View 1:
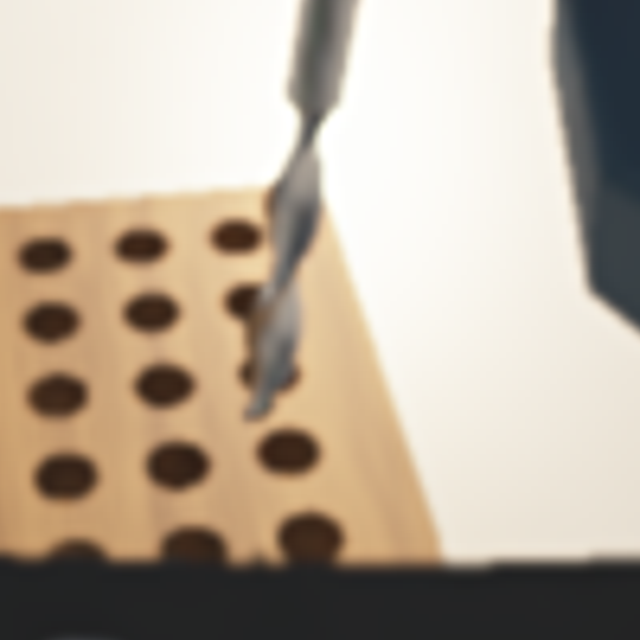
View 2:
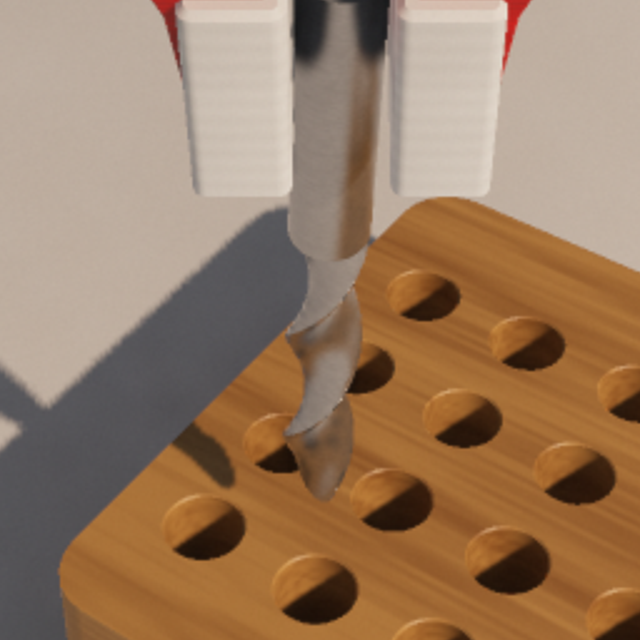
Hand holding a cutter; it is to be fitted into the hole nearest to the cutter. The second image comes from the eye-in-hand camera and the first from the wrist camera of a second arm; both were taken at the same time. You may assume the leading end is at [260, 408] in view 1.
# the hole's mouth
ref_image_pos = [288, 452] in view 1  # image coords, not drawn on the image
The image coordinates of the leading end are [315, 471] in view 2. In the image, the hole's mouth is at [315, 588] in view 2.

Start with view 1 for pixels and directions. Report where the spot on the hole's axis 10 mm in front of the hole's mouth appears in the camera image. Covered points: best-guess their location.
[289, 395]
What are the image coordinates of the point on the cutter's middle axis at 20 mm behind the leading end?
[285, 259]
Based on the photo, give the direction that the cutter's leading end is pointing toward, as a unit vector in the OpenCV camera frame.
[-0.17, 0.92, 0.35]
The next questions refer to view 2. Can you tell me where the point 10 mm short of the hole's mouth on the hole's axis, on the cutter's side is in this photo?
[314, 518]
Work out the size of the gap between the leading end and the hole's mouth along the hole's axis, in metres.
0.0111
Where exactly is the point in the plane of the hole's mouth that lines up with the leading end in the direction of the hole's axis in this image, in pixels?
[316, 550]
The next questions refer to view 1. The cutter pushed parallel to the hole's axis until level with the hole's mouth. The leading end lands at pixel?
[260, 471]
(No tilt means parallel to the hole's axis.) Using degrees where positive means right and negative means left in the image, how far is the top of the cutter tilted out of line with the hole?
7°
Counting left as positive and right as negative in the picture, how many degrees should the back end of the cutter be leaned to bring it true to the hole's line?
7°
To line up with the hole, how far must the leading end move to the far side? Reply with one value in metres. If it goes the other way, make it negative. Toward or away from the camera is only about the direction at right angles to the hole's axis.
0.0032
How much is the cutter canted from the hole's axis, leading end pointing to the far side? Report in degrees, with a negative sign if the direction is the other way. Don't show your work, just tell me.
-11
